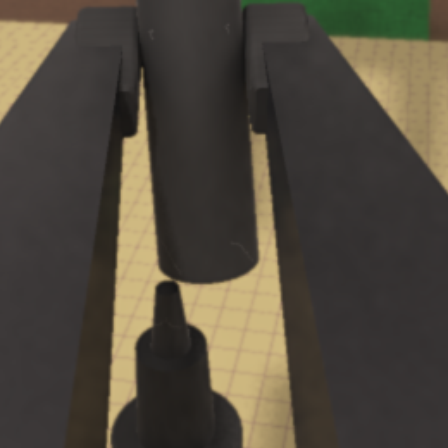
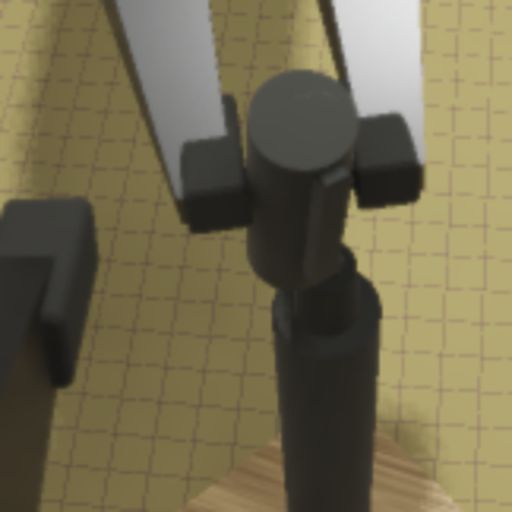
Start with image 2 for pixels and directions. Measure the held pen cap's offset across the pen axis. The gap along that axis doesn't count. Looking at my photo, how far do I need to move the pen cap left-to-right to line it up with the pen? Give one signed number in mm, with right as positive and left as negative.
+4.9 mm
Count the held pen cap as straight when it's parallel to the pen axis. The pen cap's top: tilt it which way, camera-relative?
Away from the camera.
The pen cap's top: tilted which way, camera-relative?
Toward the camera.
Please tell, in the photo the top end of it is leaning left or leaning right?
right
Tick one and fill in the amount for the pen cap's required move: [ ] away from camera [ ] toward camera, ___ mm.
Away from camera, 3.4 mm
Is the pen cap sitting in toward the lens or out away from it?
in
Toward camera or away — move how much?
3.4 mm away from the camera.
